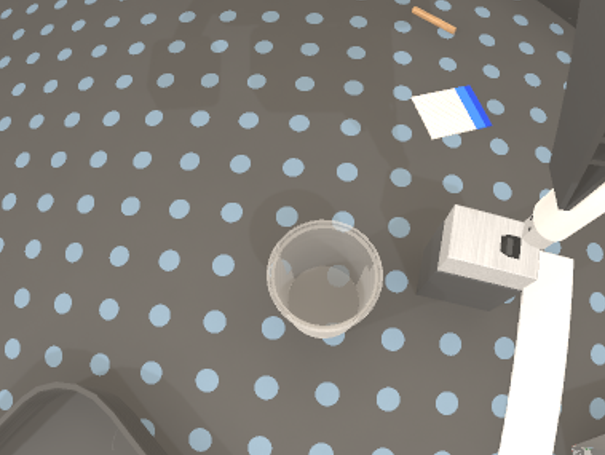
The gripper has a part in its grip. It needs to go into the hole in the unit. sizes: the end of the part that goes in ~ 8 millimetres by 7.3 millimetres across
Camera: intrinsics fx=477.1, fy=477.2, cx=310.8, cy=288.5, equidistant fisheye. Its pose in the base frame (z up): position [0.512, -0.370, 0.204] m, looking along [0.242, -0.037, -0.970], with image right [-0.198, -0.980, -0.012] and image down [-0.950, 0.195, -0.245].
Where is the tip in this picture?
(533, 233)
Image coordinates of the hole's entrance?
(510, 246)
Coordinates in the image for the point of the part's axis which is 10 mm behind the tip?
(548, 222)
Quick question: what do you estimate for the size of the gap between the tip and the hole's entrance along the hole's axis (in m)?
0.029
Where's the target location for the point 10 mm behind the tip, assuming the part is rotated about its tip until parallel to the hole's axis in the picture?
(548, 221)
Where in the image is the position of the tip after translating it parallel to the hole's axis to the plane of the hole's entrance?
(499, 263)
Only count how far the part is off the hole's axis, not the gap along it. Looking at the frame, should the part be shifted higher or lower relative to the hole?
Higher
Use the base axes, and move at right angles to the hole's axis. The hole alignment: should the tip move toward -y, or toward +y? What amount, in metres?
0.006 m -y
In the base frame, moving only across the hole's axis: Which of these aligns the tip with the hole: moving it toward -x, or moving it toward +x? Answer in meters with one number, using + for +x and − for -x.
+0.005
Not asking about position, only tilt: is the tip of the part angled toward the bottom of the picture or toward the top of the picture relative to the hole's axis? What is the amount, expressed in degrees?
2° up
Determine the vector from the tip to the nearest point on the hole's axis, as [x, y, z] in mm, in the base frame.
[5.2, -6.2, 0.0]
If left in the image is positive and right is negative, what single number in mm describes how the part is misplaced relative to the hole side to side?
+5 mm
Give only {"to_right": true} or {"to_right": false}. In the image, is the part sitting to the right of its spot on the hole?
{"to_right": false}
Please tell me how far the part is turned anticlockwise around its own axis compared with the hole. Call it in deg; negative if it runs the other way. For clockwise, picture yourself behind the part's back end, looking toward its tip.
-6
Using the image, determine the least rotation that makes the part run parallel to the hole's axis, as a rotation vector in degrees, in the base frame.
[1, 2, 0]
